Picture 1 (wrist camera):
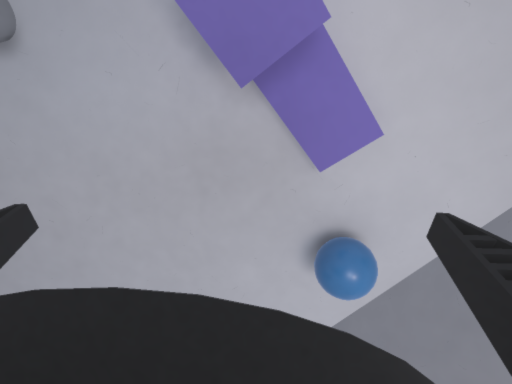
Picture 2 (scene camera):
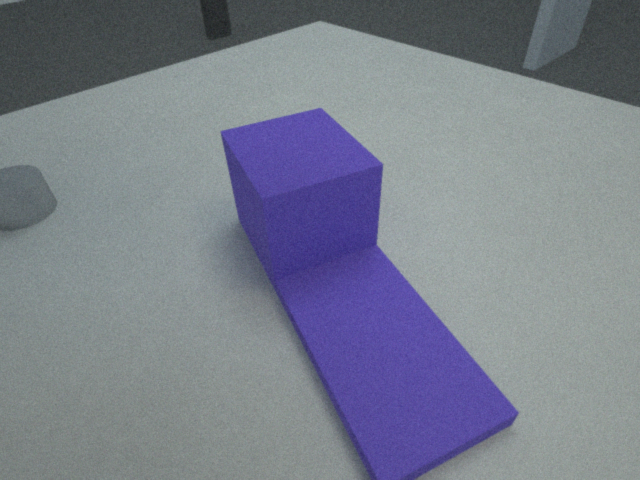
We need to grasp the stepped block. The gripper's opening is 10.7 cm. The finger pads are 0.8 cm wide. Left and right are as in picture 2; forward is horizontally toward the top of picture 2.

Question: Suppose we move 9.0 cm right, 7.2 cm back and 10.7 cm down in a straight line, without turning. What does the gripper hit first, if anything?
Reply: Nothing
